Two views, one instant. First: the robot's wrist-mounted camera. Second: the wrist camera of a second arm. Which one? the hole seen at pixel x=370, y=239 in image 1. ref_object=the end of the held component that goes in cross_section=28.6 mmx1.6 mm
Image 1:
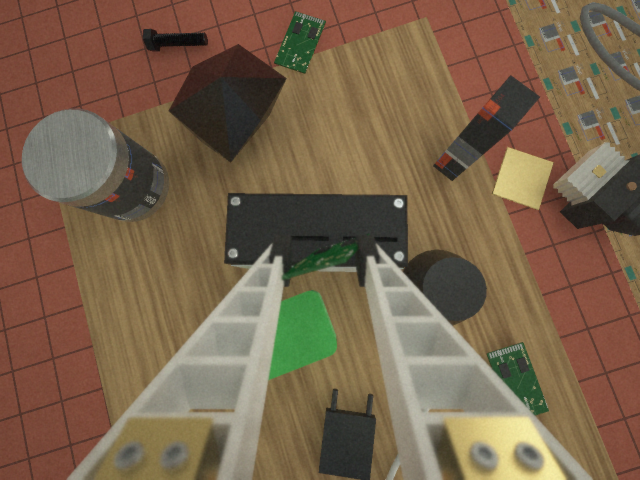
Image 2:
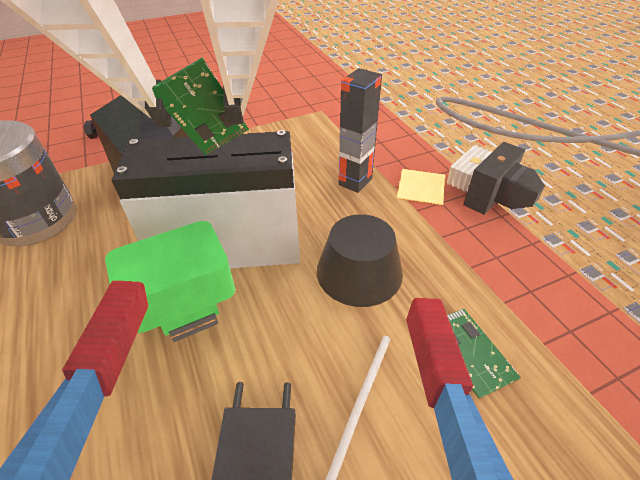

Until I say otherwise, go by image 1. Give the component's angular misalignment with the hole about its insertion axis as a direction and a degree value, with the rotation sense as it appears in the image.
anticlockwise 18 deg
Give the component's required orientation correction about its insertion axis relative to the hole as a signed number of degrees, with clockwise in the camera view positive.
18°
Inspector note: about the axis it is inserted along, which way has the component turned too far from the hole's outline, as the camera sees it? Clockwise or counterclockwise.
counterclockwise
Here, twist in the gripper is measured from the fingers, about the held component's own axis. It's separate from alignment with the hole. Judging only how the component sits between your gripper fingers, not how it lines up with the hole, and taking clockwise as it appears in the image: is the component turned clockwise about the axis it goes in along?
No
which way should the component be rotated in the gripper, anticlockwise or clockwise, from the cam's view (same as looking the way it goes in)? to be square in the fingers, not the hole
clockwise
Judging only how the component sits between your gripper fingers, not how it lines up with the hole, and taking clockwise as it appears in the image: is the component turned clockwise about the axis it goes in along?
No
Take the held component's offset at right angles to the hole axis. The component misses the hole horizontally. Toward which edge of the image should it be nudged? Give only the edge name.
right
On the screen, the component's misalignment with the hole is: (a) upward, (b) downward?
(b) downward
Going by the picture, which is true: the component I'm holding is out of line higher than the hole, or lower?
lower
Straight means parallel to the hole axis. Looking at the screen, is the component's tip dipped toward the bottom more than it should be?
No
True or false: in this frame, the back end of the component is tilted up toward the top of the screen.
False
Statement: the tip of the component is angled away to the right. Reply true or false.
true
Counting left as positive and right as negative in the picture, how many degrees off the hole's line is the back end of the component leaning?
16°
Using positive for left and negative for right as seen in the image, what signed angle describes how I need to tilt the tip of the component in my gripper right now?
16°
